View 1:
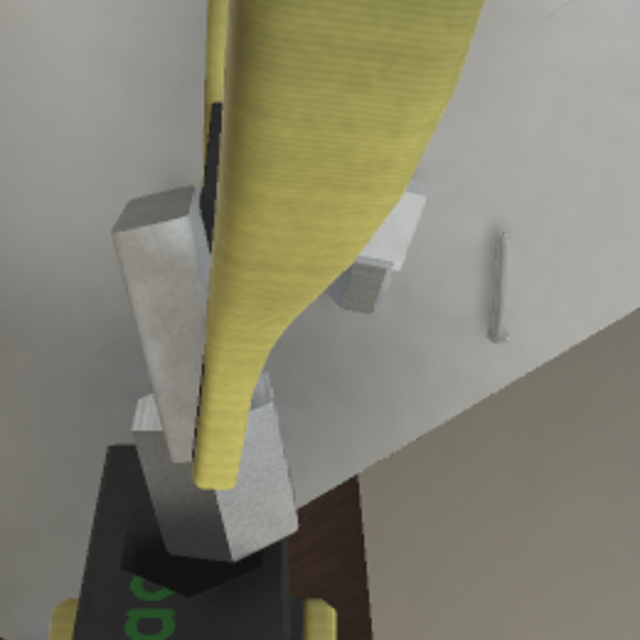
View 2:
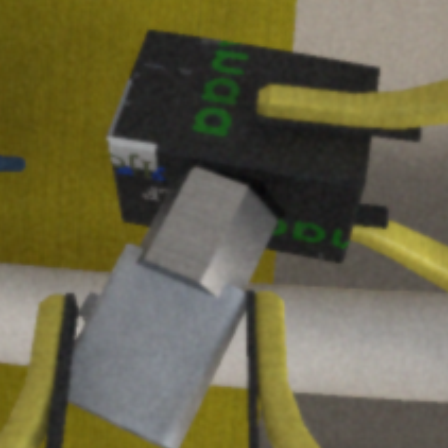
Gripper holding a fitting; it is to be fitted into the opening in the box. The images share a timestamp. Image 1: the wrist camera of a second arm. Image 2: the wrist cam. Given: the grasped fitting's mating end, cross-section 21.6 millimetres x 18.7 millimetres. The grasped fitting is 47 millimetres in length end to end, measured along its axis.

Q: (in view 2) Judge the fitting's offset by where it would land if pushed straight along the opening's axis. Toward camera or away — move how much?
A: 6.0 mm away from the camera.
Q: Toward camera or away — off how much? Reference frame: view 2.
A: 6.0 mm toward the camera.
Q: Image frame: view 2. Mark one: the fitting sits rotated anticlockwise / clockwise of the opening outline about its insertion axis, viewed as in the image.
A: anticlockwise
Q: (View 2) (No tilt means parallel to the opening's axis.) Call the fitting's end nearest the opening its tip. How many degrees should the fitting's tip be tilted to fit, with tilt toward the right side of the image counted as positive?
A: -12°
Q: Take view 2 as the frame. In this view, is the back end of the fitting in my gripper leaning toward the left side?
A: Yes
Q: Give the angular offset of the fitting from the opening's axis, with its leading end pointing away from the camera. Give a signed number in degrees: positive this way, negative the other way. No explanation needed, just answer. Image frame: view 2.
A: -12
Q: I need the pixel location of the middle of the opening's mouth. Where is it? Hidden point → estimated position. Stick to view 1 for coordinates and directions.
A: (193, 538)
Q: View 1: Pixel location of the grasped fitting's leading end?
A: (233, 524)
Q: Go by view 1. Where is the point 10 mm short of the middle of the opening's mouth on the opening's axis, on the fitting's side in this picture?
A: (187, 487)
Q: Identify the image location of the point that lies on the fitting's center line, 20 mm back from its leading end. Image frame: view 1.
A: (202, 398)
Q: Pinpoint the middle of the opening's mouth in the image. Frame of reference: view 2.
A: (228, 203)
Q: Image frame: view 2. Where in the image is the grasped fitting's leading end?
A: (226, 198)
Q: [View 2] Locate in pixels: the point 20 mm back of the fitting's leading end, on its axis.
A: (179, 290)
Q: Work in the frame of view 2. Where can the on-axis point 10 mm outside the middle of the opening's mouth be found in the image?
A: (217, 246)
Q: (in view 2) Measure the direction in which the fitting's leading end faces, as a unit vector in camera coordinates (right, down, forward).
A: [0.43, -0.85, 0.30]
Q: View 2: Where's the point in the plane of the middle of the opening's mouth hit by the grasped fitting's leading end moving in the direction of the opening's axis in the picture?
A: (229, 186)
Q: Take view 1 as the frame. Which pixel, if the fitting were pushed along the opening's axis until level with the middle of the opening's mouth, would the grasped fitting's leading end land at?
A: (234, 538)
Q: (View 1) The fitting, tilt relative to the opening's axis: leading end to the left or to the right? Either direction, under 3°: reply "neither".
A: right
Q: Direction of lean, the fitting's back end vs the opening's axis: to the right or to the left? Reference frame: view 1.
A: left
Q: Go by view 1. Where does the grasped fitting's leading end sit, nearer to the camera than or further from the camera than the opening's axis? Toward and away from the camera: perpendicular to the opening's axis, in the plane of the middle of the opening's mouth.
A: nearer
